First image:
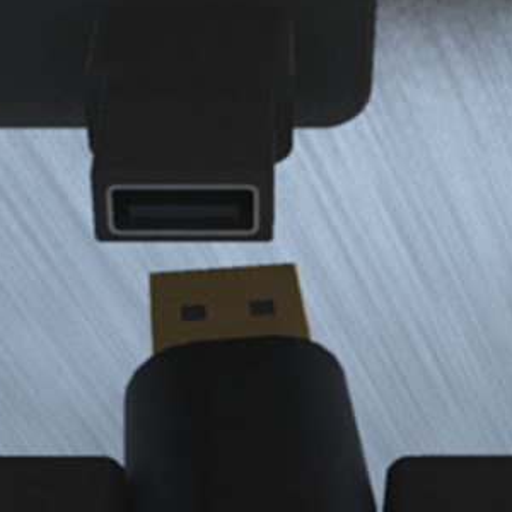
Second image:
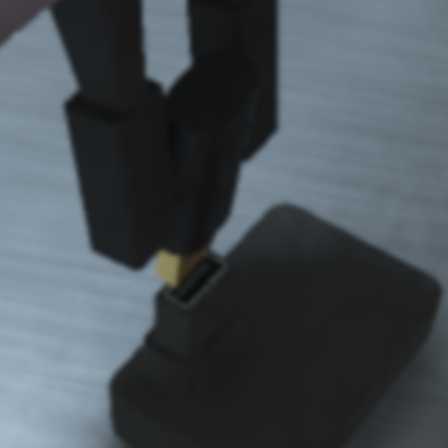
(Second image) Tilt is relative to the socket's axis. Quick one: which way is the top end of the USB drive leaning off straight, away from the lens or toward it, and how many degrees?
Toward the lens, 10°
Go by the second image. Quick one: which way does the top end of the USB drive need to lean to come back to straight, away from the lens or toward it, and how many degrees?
Away from the lens, 10°
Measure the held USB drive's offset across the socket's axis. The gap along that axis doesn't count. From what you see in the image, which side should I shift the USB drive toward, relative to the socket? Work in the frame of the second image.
The right
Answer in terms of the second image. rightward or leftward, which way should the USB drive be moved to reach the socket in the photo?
rightward
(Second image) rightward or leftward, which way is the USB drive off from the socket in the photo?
leftward
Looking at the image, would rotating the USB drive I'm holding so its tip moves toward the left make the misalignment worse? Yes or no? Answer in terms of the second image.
Yes
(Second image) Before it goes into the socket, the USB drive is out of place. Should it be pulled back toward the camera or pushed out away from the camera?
Pushed out
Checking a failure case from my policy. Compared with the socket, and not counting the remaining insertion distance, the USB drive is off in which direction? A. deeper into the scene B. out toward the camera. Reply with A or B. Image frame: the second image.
B
